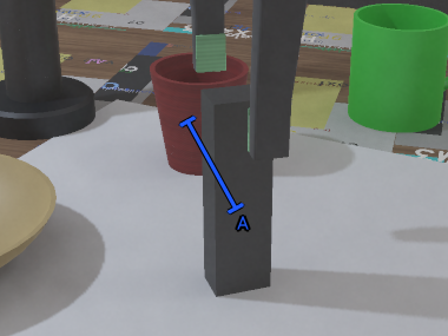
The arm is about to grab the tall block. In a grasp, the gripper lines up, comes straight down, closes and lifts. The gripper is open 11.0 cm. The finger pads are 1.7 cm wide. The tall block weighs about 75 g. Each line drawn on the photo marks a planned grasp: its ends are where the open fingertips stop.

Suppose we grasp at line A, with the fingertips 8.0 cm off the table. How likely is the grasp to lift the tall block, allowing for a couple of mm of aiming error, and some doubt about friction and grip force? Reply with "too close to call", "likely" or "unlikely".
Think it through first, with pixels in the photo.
Open fingertips: [187, 121] and [235, 208]
Way in: clear.
The fingers overlap it by 3.5 cm from their tips.
Width at the pads: 2.2 cm
Once gripped, the pads press on it head-on.
Weight: about 75 g
Center of mass: [237, 192], 1.4 cm horizontally from the middle of where it's gripped
The pads can hold that.
Answer: likely
